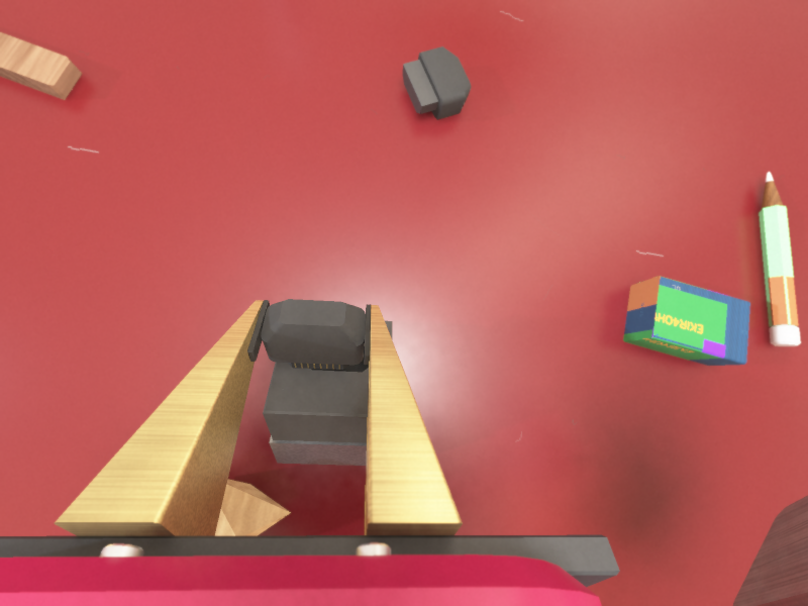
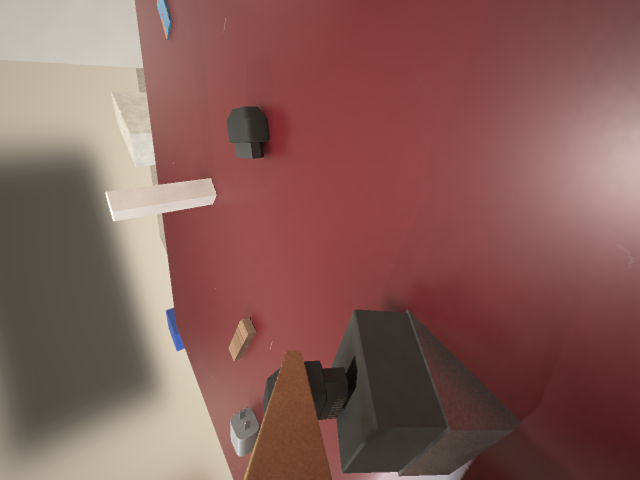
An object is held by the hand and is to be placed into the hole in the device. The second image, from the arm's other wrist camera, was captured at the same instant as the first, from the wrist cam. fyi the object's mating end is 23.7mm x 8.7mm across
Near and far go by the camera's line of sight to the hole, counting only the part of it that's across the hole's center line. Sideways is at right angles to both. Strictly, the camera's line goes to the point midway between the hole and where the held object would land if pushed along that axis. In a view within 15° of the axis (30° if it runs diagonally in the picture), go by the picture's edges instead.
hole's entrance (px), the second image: [348, 385]
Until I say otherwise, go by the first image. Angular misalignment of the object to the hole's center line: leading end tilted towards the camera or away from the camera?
away
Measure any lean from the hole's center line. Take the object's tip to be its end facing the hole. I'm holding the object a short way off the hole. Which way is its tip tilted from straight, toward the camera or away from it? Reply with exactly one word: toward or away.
away
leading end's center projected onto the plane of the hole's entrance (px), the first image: [319, 360]
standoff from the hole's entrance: 2 mm
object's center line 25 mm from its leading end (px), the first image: [313, 315]
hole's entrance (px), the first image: [338, 359]
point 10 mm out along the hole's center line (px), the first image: [337, 342]
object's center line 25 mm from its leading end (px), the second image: [269, 401]
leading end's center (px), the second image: [339, 395]
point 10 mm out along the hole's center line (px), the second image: [320, 384]
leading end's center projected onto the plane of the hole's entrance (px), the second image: [344, 395]
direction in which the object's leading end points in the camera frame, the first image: [-0.09, 0.59, 0.80]
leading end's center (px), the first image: [319, 357]
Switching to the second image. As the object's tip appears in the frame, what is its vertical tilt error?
Tip tilted up
